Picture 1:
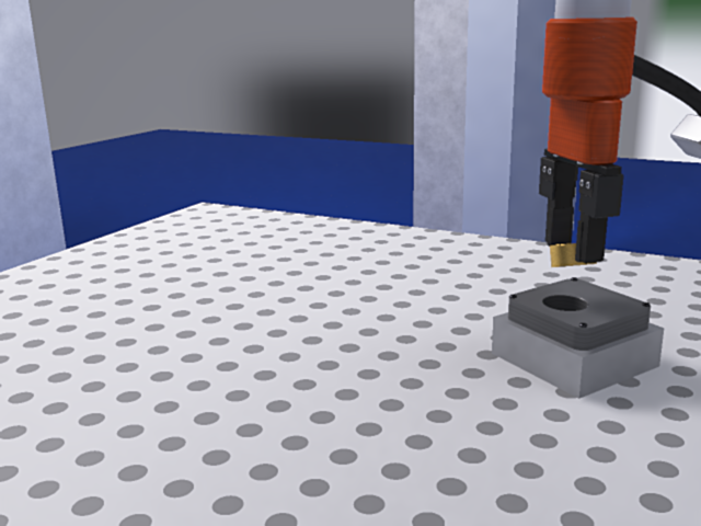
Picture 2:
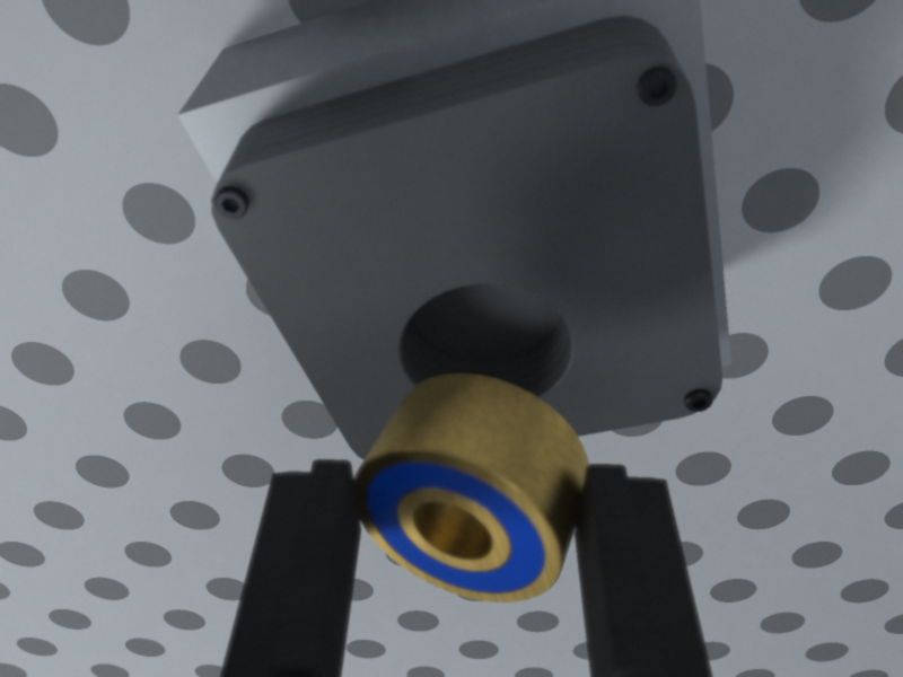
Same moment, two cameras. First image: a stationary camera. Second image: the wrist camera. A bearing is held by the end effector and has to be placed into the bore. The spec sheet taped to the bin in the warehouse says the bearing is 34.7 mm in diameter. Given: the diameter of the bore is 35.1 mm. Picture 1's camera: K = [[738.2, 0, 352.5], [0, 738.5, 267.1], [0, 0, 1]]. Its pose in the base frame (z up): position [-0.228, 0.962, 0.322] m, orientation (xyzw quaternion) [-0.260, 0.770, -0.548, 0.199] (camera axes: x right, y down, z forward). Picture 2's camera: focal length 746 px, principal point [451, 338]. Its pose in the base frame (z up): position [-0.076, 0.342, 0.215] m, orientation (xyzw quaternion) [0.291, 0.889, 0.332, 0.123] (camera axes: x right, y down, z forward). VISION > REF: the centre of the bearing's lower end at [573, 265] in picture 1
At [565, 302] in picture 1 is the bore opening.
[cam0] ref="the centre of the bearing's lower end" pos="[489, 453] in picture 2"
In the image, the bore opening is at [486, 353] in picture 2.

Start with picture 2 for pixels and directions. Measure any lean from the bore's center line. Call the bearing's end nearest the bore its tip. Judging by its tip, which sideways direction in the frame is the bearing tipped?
Right
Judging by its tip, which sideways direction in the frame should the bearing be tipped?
Left
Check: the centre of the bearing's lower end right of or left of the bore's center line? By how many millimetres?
0.4 mm right
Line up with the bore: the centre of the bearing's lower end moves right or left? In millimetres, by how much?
0.4 mm left
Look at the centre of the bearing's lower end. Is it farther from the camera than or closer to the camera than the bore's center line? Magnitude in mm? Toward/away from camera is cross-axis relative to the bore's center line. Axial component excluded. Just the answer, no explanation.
5.0 mm closer
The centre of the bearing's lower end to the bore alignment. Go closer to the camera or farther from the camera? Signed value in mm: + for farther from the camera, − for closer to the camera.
5.0
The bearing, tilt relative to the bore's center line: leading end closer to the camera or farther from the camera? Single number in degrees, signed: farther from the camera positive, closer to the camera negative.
3
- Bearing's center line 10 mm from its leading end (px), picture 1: [572, 253]
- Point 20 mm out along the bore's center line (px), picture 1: [567, 279]
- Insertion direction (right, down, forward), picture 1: [0.02, 0.95, 0.32]
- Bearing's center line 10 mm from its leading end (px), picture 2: [468, 496]
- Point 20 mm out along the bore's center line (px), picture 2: [486, 426]
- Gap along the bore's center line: 30.6 mm
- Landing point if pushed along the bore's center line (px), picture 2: [487, 334]
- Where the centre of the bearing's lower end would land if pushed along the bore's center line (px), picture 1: [571, 302]
